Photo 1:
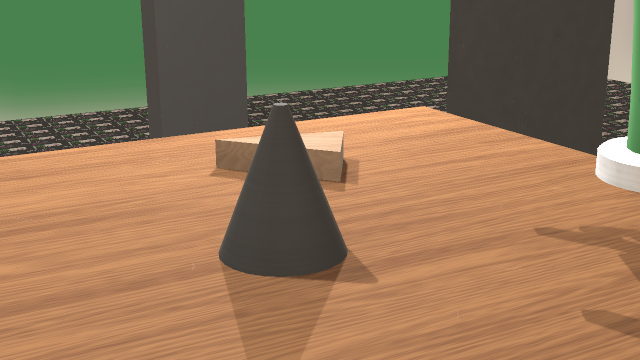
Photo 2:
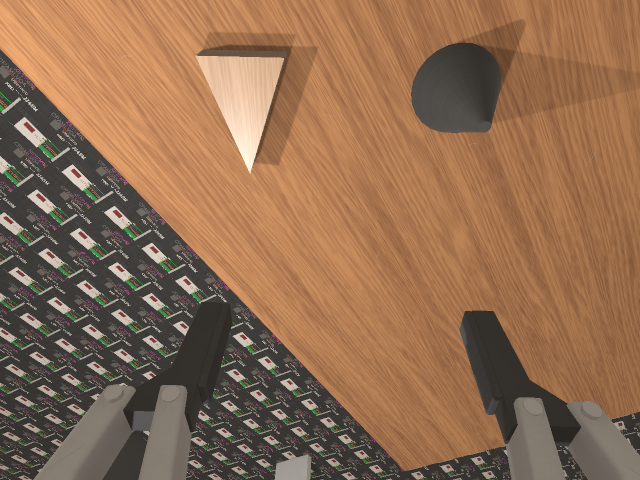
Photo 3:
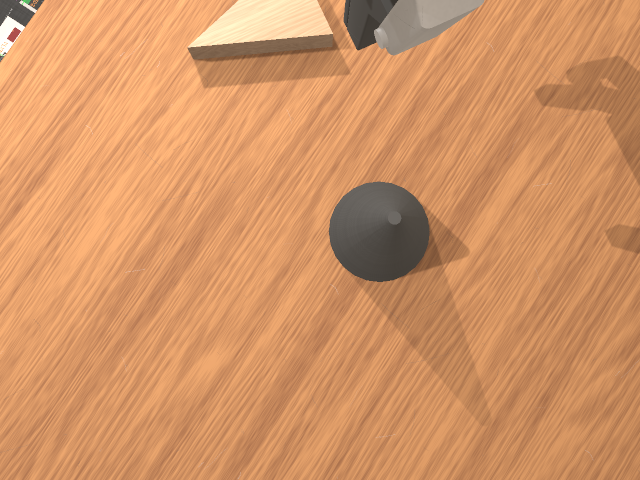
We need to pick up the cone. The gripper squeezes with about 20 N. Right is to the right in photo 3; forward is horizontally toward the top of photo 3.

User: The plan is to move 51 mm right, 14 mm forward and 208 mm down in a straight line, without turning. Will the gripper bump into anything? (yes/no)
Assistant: no
